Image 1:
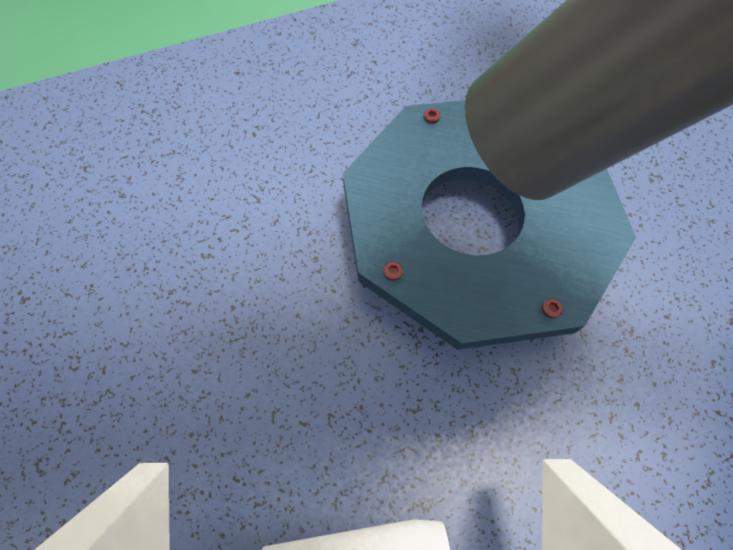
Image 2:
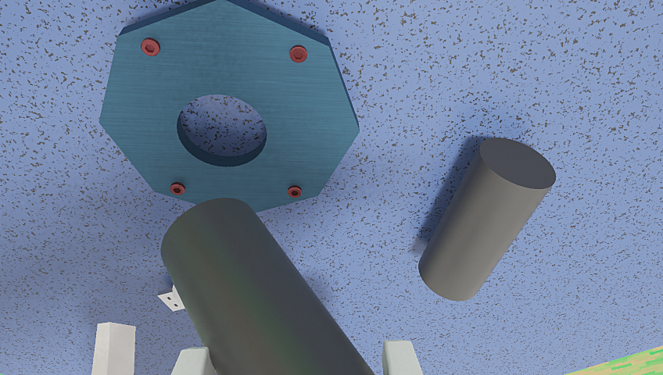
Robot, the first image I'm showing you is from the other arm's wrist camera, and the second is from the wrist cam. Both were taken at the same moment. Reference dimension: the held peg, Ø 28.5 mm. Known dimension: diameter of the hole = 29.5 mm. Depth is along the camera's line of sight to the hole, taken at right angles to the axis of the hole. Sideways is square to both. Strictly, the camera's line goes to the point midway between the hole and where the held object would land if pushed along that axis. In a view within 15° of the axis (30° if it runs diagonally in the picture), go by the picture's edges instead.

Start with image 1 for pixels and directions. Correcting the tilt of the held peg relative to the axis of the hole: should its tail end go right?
no

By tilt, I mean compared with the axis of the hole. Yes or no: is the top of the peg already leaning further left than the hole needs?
no

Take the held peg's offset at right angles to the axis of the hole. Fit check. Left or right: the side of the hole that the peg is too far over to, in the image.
Right

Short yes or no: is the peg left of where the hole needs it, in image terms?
No

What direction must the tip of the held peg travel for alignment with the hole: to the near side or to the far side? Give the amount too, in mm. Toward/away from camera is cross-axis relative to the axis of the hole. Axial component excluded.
far side, 7.3 mm
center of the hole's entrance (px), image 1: (473, 209)
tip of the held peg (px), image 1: (517, 136)
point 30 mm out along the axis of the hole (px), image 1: (501, 139)
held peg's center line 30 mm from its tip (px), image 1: (664, 36)
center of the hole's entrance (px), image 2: (222, 132)
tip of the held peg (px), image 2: (211, 239)
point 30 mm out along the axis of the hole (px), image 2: (209, 194)
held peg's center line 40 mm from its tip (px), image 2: (277, 347)
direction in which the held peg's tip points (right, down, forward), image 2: [-0.54, -0.56, 0.64]
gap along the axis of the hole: 40.2 mm
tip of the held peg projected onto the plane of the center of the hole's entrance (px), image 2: (228, 151)
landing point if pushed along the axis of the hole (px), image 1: (474, 232)
